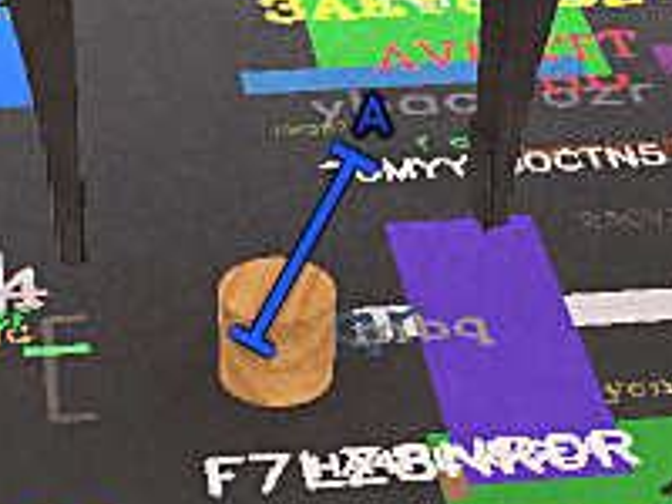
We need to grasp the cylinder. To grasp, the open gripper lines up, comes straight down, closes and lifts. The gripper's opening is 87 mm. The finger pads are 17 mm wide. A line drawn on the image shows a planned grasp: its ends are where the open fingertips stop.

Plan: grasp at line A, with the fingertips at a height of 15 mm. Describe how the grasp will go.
A finger hits the cylinder on the way in.
